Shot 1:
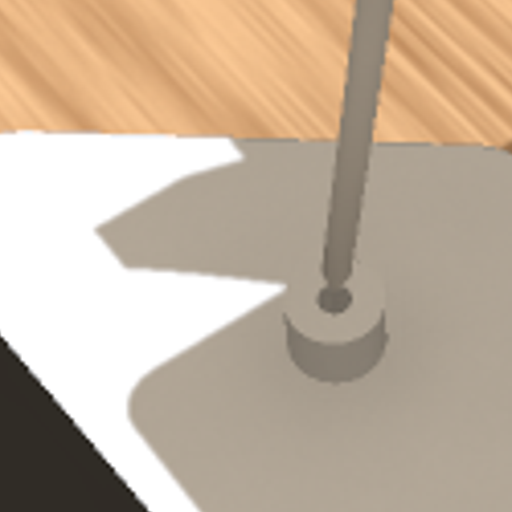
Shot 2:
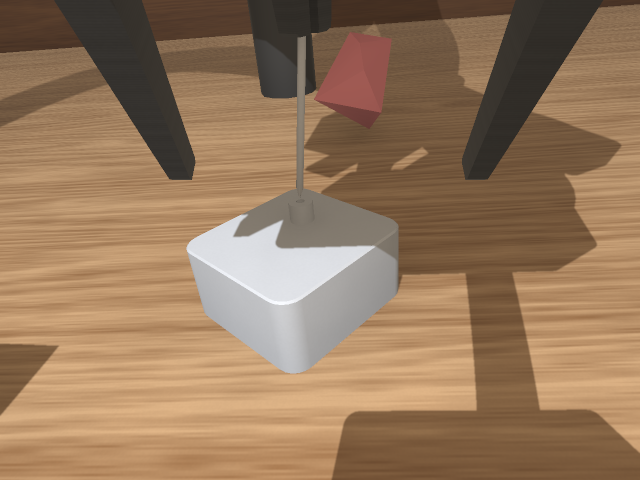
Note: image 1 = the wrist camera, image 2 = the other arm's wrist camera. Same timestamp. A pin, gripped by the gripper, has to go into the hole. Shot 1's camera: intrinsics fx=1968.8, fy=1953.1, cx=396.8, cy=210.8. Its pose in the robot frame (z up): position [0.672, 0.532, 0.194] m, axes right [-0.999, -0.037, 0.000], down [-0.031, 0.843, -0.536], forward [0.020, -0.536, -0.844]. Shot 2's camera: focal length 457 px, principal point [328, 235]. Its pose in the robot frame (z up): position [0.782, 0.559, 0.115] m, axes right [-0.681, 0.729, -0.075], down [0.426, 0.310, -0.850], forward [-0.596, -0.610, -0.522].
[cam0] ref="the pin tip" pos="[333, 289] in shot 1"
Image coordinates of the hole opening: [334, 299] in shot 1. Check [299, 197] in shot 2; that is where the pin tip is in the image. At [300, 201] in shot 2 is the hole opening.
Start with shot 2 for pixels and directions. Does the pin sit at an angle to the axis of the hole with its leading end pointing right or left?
left

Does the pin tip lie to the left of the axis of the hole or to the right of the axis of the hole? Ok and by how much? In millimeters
left, 0.1 mm

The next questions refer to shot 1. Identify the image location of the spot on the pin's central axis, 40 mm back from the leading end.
[366, 56]

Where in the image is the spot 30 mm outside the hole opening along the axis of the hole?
[324, 110]

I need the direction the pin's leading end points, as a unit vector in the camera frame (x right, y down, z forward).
[-0.09, 0.46, 0.88]

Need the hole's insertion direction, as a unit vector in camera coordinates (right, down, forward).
[0.00, 0.54, 0.84]

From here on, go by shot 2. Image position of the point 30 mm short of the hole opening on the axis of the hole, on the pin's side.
[290, 122]

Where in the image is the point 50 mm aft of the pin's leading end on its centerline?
[301, 55]

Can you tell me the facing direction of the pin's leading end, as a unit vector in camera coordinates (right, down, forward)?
[-0.04, 0.86, 0.51]

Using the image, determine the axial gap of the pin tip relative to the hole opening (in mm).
1.5 mm

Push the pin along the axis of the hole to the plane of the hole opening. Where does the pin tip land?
[300, 201]

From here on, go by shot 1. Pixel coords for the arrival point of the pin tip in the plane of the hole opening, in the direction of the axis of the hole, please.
[334, 297]
